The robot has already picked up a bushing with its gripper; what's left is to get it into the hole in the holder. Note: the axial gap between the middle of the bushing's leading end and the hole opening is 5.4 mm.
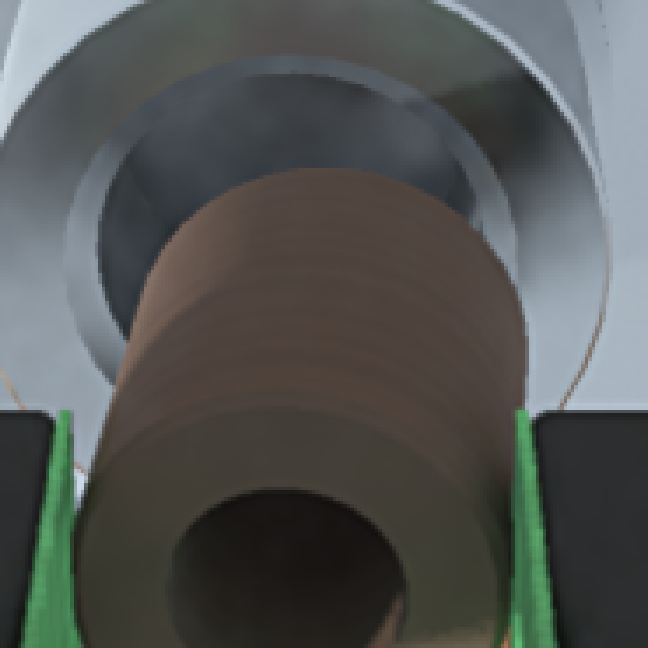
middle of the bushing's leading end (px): (331, 349)
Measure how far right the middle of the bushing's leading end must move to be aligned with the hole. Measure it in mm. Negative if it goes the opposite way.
-2.7
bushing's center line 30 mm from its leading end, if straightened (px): (331, 590)
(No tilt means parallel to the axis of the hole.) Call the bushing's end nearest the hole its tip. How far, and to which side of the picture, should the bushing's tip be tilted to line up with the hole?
4.6° to the left
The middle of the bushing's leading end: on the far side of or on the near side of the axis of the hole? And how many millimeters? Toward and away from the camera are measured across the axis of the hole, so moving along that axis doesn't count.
far side, 3.1 mm
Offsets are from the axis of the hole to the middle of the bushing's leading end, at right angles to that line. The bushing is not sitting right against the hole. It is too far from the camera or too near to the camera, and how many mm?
Too far from the camera, by 3.1 mm.
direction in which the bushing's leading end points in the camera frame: [0.08, -0.47, 0.88]
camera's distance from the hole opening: 22.1 cm
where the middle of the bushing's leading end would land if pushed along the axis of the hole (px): (331, 311)
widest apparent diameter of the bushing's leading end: 393 px
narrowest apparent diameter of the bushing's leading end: 349 px
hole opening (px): (290, 267)
